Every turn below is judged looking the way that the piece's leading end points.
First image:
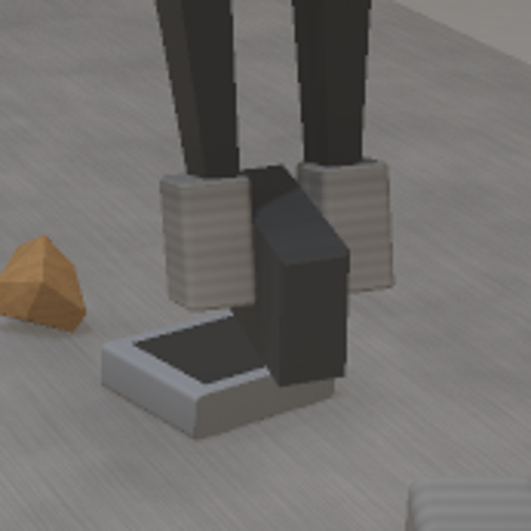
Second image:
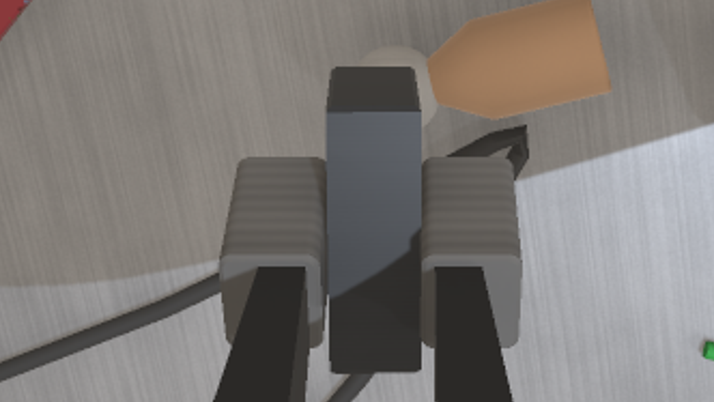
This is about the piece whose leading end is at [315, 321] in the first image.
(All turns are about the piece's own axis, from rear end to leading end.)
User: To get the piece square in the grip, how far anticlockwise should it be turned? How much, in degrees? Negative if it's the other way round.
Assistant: 2.1
